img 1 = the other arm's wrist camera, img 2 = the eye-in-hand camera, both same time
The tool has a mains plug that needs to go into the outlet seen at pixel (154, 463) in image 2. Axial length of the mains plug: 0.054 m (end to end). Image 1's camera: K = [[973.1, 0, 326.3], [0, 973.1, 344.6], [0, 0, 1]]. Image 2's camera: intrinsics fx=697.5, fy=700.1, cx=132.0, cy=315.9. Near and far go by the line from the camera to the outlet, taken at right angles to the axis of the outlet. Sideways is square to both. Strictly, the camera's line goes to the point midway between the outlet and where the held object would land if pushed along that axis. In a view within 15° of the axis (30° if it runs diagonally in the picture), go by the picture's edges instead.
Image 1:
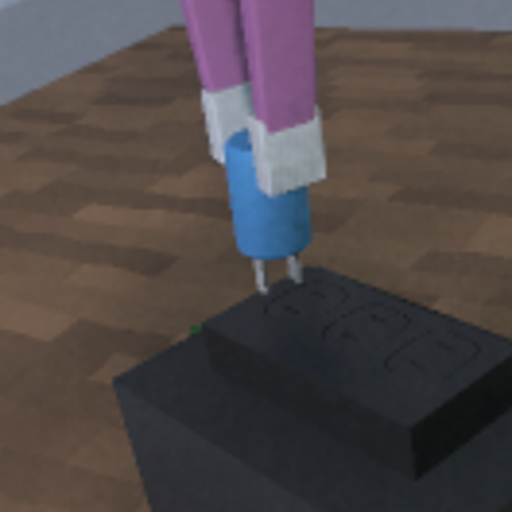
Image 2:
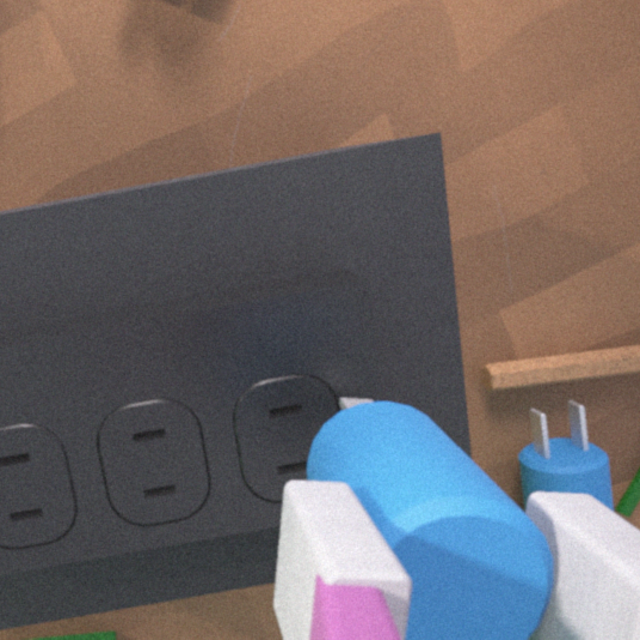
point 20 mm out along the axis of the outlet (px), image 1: [358, 273]
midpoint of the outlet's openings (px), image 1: [365, 327]
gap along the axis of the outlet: 3.4 mm
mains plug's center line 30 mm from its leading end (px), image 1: [270, 207]
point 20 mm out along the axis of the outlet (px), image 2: [158, 507]
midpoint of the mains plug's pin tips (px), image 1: [279, 285]
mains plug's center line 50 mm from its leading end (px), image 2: [447, 573]
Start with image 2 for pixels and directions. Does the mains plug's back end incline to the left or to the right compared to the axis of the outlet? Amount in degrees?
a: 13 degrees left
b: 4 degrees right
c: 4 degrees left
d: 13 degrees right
c
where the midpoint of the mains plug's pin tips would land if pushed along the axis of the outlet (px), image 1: [281, 293]
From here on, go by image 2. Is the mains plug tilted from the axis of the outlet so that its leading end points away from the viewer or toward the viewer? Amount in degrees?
0 degrees
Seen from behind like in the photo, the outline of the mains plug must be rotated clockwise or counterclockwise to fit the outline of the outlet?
counterclockwise
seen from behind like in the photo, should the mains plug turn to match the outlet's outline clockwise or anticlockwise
anticlockwise
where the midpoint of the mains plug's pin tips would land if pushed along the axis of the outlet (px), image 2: [346, 425]
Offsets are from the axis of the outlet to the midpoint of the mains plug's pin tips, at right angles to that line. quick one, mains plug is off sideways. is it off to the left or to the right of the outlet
to the right
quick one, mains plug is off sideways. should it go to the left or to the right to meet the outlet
to the left
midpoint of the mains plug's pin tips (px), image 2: [351, 431]
